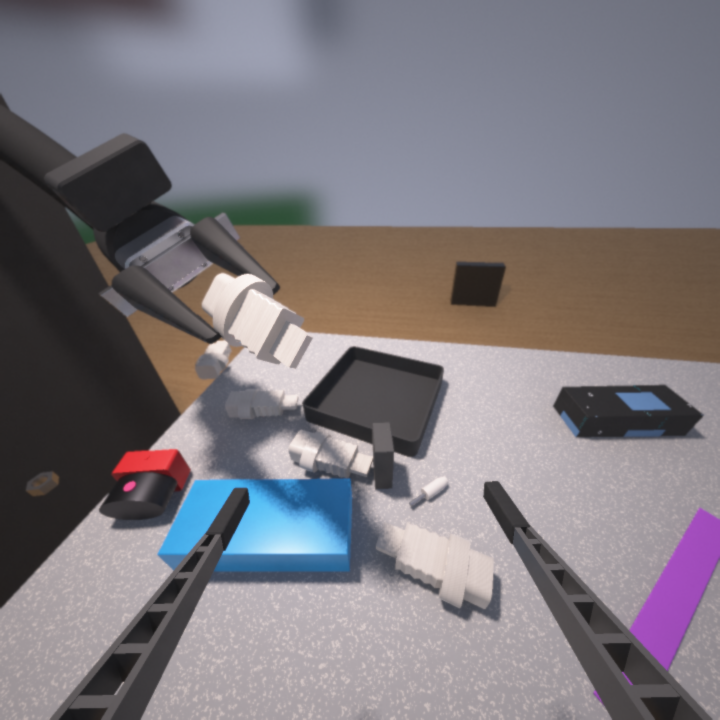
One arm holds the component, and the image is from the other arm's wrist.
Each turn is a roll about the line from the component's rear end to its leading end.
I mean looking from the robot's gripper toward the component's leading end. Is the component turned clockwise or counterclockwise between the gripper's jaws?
Clockwise
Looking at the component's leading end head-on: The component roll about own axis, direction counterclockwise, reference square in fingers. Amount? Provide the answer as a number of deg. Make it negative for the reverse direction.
+27
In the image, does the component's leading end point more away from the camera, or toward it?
Toward
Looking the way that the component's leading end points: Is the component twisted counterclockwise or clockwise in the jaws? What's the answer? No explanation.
Clockwise
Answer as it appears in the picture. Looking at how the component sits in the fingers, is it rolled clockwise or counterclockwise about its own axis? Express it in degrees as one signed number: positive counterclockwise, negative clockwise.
+27
